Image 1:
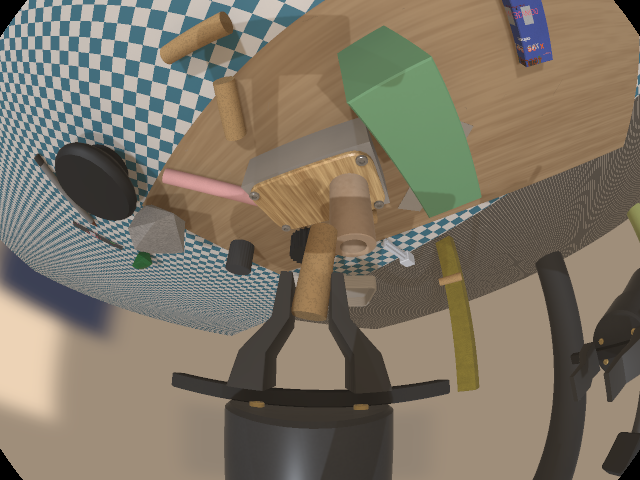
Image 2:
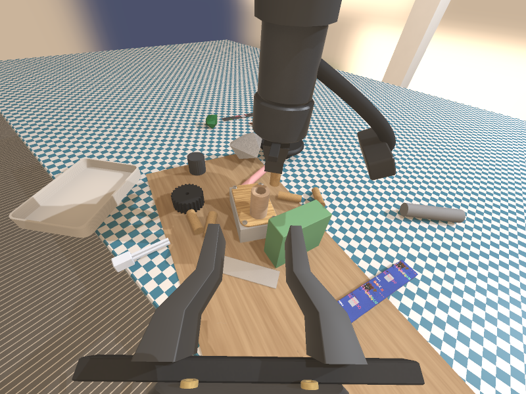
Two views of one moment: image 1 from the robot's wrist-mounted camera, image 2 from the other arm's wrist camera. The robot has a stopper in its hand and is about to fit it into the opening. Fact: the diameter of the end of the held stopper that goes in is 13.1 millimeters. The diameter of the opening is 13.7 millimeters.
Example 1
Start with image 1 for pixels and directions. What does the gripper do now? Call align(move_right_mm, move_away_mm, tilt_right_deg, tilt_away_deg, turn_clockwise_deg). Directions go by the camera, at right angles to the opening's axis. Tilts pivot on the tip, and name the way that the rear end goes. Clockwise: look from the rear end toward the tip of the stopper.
align(13.7, 16.7, 8, 1, 0)
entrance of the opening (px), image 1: (353, 246)
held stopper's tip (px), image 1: (323, 231)
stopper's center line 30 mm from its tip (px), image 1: (312, 295)
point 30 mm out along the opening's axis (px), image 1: (356, 304)
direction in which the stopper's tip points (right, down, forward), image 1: [0.16, -0.85, 0.50]
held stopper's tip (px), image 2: (274, 184)
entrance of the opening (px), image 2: (260, 190)
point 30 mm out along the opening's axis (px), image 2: (262, 171)
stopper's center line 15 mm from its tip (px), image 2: (275, 173)
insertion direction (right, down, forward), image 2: [-0.08, 0.73, 0.68]
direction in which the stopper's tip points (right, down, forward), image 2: [-0.10, 0.82, 0.57]
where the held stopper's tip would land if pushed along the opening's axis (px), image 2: (274, 184)
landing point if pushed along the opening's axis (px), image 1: (323, 229)
